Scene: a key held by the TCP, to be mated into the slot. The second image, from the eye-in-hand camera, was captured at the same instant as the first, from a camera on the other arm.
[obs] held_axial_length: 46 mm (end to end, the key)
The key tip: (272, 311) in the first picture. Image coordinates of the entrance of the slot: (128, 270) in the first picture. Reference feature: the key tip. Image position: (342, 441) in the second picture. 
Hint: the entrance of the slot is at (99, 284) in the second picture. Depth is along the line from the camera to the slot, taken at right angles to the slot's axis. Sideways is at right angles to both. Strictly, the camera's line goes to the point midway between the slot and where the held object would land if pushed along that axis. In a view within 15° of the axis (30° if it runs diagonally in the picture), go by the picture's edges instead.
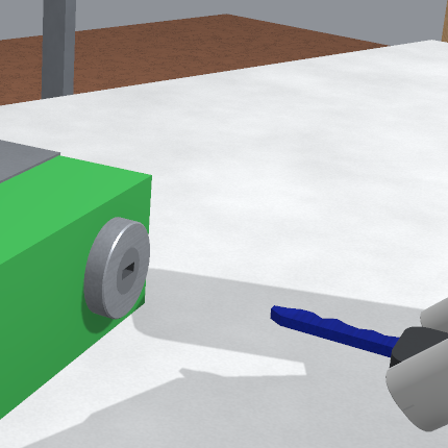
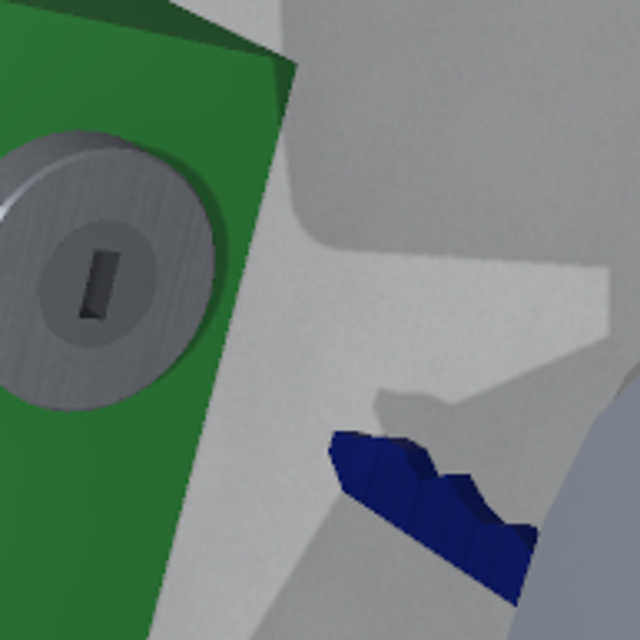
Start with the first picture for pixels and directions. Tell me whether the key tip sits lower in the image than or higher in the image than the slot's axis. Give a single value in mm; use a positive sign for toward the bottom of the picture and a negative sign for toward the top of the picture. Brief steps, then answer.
Tip at (272, 311), slot at (128, 270)
Gap along the axis ≈ 37.1 mm
Pushed straight in, it lands at (128, 271)
Its miss has a component of 0.1 px toward the bottom of the picture
Scale that way ≈ 3.93 px/mm
Offset = 0.1 / 3.93 = 0.0 mm
So: 0.0

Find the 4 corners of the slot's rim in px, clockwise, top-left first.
(122, 270), (134, 261), (133, 271), (121, 280)

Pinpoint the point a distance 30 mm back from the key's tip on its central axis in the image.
(411, 351)

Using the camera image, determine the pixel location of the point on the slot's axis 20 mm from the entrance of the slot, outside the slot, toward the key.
(202, 291)

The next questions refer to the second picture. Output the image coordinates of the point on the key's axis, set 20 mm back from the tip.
(500, 543)

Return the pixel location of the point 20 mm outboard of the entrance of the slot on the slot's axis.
(223, 364)

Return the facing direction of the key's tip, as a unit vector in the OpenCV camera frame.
[-0.70, -0.44, 0.57]

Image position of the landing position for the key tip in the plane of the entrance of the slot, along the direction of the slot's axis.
(100, 284)
